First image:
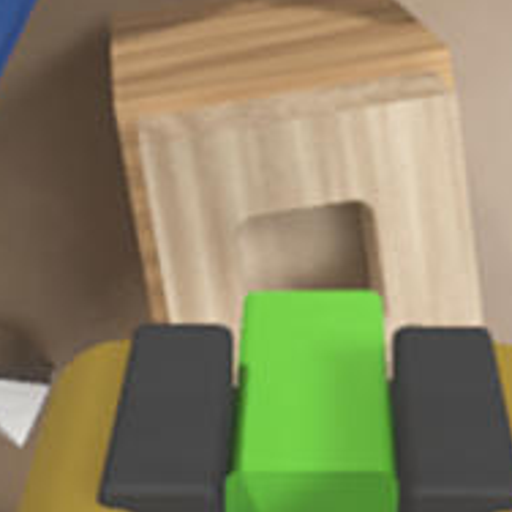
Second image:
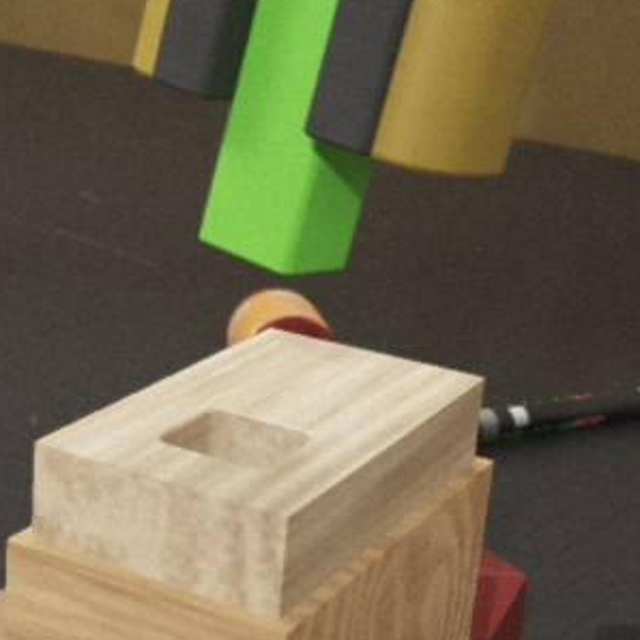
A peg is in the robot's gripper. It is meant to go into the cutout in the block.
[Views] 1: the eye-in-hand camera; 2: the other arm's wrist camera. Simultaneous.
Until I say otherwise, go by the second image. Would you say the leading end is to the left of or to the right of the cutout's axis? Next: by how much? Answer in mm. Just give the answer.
right, 2.2 mm
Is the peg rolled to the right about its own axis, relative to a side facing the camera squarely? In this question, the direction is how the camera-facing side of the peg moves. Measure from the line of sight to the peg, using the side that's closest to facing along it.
no
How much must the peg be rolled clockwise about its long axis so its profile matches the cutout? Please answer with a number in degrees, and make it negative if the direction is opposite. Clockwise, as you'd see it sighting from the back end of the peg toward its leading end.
-8.2
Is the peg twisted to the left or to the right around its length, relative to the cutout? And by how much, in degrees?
left, 8.2°
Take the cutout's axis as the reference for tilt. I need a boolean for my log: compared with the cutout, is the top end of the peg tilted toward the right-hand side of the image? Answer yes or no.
yes
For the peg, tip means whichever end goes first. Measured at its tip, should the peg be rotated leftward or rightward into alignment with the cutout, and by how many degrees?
Rightward, 9.7°
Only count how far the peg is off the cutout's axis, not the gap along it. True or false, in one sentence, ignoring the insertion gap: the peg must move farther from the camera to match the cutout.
True, it must move farther from the camera.
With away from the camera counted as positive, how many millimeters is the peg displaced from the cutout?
-1.9 mm
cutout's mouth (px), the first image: x=312, y=275
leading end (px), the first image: x=312, y=354
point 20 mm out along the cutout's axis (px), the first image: x=339, y=343
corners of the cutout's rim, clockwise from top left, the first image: x=234, y=222, x=370, y=198, x=388, y=327, x=255, y=351
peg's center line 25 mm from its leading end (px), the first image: x=311, y=505
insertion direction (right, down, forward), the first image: [-0.14, -0.28, 0.95]
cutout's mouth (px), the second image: x=238, y=436
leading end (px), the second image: x=272, y=252
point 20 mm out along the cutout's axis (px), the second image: x=250, y=274
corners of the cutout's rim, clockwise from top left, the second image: x=154, y=439, x=215, y=406, x=319, y=433, x=262, y=470
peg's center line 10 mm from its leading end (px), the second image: x=294, y=166
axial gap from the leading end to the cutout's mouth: 23.3 mm
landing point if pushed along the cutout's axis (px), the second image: x=256, y=444
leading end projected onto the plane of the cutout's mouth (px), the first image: x=284, y=274
